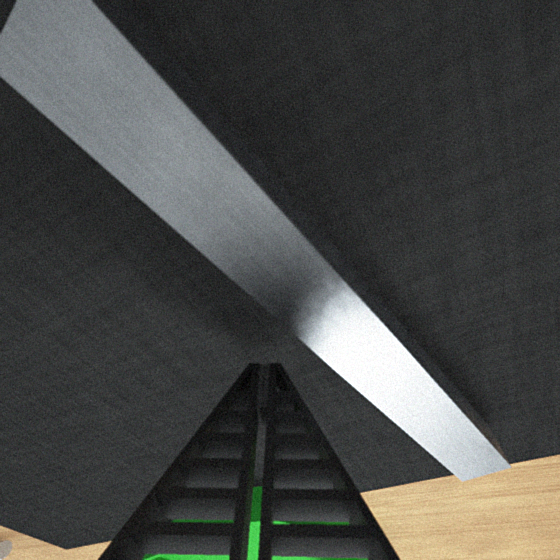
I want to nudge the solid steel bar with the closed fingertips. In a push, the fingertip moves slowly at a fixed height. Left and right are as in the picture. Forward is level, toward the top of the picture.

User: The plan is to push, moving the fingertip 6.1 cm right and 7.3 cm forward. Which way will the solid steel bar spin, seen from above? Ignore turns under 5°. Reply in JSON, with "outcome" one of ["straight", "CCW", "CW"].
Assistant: {"outcome": "CW"}
